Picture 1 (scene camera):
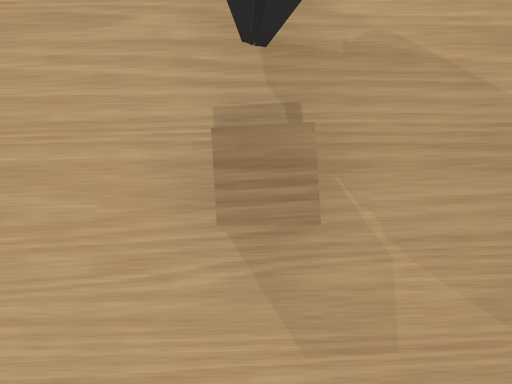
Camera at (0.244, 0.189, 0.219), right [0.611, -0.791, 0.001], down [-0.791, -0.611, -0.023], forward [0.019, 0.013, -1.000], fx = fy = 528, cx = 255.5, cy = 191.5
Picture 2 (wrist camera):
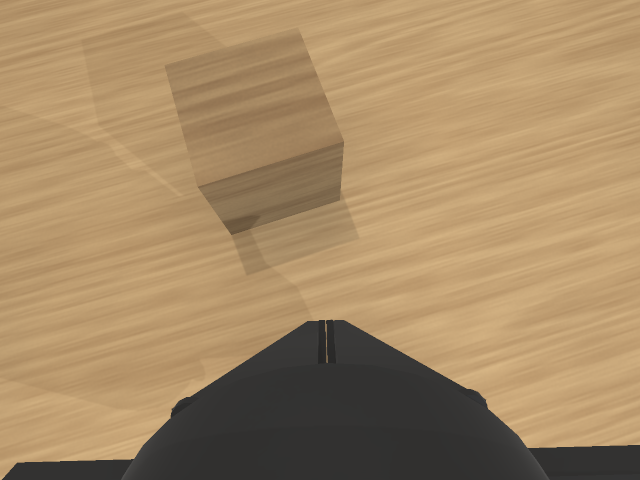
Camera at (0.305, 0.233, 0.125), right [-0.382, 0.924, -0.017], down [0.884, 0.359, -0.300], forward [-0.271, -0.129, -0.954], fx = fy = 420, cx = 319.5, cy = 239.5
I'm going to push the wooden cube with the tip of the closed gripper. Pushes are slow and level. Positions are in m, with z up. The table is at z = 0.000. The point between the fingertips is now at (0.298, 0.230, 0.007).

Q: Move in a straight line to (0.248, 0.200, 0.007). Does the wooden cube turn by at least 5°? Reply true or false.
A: true
